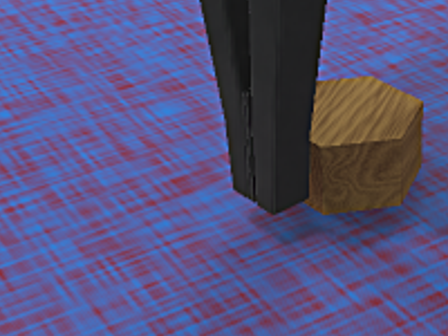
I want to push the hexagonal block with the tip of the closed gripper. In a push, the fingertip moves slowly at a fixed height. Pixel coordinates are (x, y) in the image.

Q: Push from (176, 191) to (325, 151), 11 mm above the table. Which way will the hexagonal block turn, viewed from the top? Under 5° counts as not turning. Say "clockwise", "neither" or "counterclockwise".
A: neither
